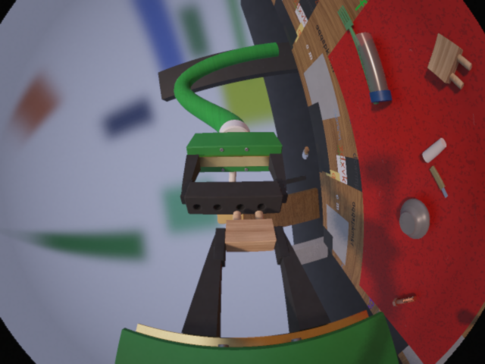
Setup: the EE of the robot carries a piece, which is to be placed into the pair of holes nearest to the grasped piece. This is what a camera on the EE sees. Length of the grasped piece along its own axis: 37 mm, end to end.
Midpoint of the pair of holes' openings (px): (251,207)
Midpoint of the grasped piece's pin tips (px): (248,213)
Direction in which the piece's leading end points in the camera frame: [-0.02, -0.51, 0.86]
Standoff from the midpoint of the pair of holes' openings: 8.7 mm
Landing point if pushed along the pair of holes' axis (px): (247,206)
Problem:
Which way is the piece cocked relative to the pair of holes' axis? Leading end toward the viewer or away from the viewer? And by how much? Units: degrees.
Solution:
0.0°
